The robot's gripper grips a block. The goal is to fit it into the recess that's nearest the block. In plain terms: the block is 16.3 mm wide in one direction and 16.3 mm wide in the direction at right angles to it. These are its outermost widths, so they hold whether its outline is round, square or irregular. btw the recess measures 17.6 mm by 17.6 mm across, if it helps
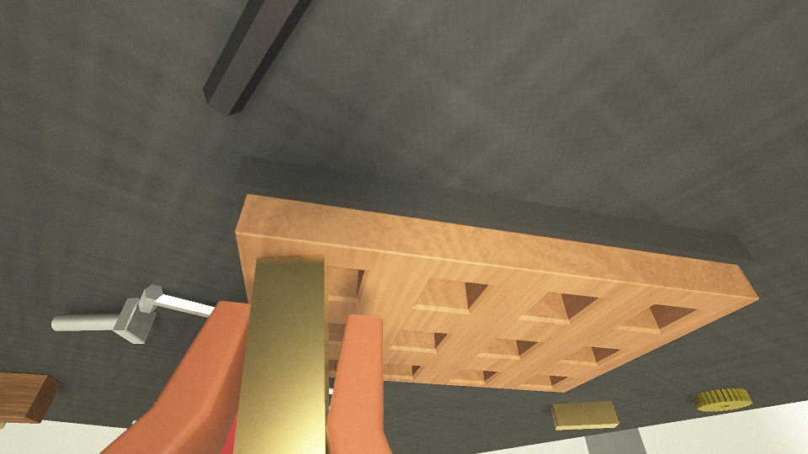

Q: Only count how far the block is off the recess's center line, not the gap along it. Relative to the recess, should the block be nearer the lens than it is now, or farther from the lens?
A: Farther
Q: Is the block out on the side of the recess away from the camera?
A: No
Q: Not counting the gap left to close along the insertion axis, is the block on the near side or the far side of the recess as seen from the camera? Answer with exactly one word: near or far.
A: near
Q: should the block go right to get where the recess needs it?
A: yes
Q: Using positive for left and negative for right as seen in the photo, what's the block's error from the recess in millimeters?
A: +10 mm
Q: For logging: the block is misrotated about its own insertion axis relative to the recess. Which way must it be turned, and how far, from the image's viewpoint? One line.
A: clockwise 8 degrees
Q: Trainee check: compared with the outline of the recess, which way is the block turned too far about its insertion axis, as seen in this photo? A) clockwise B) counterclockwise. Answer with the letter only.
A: B
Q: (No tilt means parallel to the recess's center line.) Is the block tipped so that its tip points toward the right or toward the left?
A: Its tip points toward the left.
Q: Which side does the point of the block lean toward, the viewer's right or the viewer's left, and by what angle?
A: The viewer's left, 7°
